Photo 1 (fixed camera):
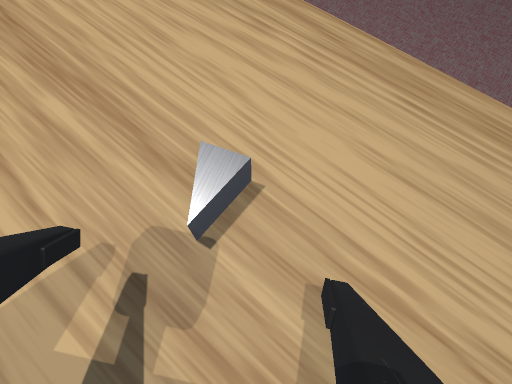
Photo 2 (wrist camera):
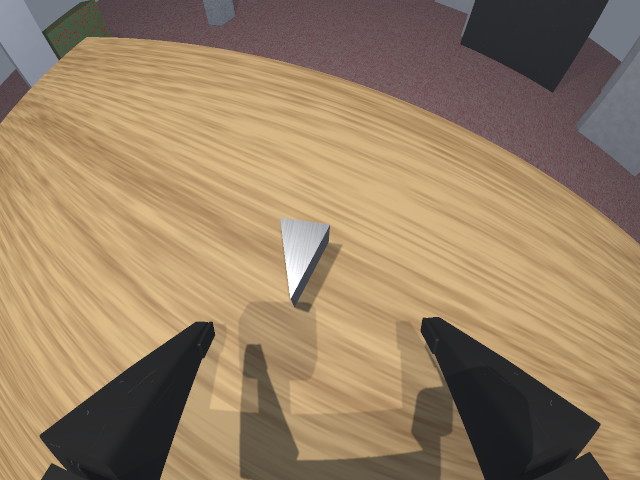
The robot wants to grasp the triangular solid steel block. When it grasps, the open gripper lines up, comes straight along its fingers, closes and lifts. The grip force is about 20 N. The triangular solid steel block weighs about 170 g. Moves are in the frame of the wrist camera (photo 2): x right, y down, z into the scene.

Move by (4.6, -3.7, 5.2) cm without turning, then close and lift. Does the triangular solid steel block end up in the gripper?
No.

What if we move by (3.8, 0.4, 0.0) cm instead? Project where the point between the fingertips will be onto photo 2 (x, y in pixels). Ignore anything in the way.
(395, 335)

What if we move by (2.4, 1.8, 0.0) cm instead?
(365, 363)
